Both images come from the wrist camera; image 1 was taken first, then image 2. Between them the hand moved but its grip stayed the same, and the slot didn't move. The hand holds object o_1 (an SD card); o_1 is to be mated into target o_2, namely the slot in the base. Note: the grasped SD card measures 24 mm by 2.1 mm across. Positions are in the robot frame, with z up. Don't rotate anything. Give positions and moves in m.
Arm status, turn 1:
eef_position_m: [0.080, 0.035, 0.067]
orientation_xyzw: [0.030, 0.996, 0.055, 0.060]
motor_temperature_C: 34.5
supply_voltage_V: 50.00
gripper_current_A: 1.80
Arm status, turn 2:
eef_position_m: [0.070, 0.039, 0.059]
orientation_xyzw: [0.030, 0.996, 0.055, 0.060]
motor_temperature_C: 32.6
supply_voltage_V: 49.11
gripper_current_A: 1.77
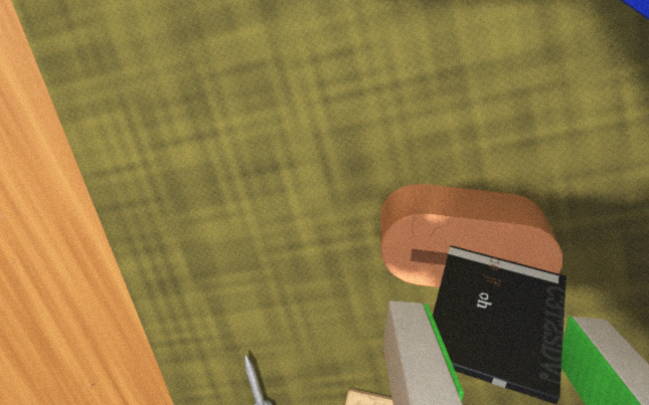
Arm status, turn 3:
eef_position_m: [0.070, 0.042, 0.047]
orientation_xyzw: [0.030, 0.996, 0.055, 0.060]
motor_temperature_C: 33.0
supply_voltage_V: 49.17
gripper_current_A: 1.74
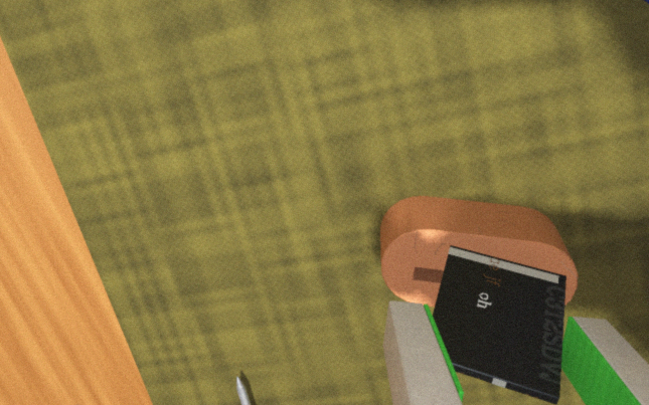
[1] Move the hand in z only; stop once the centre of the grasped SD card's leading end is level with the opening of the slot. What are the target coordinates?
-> [0.070, 0.042, 0.041]
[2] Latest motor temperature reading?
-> 33.0 C
